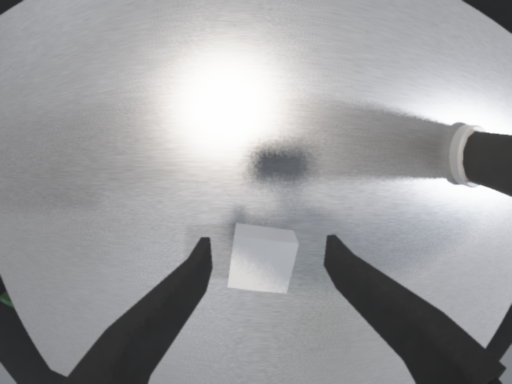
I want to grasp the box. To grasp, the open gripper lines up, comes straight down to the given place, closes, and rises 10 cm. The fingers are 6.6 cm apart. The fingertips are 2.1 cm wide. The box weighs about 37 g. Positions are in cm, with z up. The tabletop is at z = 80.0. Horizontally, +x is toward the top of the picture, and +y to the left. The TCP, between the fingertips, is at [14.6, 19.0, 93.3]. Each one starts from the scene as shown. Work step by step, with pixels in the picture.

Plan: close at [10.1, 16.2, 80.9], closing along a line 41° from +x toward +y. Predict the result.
Open fingertips: [266, 215] and [303, 255]
Their height above the table: 0.9 cm
Way in: clear.
The fingers overlap it by 2.6 cm from their tips.
They meet a corner or a slope.
That's too steep for friction to hold.
Answer: It slips out as the fingers close.

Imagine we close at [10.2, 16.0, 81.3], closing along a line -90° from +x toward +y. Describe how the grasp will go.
Open fingertips: [258, 237] and [317, 235]
Their height above the table: 1.3 cm
Way in: a finger hits the box at [252, 254].
Answer: A finger hits the box on the way in.

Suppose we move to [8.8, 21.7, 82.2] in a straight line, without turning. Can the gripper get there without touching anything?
Path of the gripper's tip: [269, 253] to [236, 252]
Height above the table: 13.3 cm to 2.2 cm
After 11.3 cm, a finger hits the box at [271, 261].
Answer: No
